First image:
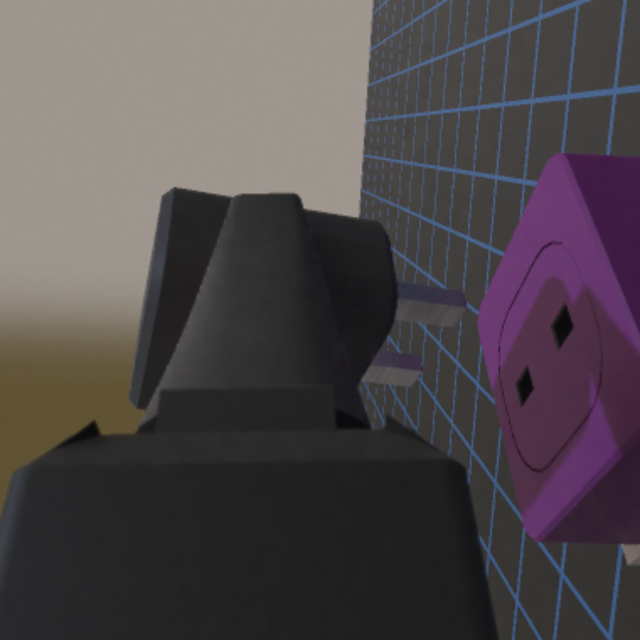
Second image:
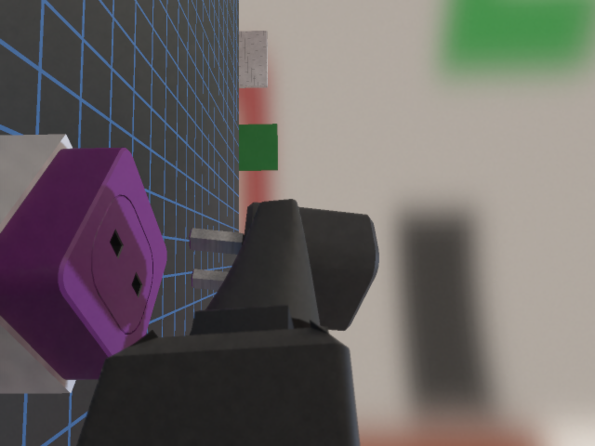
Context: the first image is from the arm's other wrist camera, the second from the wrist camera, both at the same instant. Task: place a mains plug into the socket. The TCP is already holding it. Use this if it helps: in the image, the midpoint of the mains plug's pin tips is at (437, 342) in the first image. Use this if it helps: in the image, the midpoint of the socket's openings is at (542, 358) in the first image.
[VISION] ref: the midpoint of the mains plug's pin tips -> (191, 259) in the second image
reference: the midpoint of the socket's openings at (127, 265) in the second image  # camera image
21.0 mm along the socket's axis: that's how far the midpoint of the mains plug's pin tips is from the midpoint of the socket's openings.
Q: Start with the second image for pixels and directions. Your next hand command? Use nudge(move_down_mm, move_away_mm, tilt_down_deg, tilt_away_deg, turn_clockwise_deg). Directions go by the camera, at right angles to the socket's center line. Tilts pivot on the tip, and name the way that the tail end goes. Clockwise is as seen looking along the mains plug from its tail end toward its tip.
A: nudge(1.7, -2.0, -6, -8, 1)
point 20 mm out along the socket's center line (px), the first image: (444, 354)
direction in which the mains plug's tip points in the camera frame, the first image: [0.97, 0.16, 0.17]
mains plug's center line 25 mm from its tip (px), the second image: (263, 266)
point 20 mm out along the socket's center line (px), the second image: (186, 264)
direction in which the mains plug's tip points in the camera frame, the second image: [-0.99, -0.11, -0.10]
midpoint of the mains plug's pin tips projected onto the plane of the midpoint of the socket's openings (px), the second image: (130, 260)
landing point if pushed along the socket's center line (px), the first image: (539, 346)

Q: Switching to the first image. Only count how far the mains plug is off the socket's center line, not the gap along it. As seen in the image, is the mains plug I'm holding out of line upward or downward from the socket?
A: upward

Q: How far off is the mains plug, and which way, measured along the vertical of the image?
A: 2.4 mm toward the top

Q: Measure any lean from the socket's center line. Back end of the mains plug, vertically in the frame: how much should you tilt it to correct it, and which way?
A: 5°, down

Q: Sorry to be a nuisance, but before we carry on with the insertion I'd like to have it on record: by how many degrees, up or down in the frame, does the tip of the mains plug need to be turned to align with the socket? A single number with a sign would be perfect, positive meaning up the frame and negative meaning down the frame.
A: +5°
